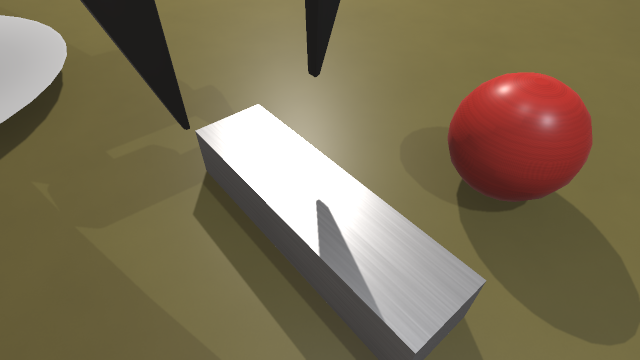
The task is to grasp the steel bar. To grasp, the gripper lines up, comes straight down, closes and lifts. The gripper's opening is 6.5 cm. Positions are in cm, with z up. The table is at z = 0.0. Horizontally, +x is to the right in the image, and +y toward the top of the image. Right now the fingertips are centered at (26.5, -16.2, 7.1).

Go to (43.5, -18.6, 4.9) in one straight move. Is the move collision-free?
No
